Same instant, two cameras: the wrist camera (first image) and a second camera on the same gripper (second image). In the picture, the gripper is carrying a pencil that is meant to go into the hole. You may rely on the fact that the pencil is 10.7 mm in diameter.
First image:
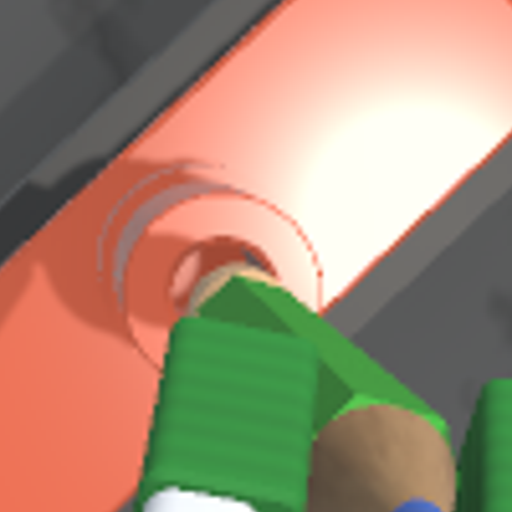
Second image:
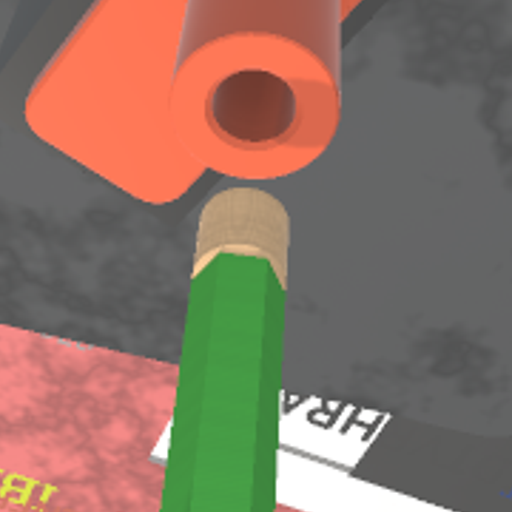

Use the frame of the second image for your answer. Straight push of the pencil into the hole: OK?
Yes. It's lined up and straight, so slide it straight in.
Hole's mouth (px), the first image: (222, 294)
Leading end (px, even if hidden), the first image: (237, 314)
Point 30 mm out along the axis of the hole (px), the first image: (243, 318)
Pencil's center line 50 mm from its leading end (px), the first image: (282, 368)
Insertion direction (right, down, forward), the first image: [-0.11, -0.11, 0.99]
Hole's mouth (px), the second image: (253, 110)
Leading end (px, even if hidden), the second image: (244, 218)
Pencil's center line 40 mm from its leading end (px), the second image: (221, 468)
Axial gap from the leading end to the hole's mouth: 24.7 mm
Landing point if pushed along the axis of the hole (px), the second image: (255, 109)
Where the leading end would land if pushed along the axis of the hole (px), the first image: (221, 294)
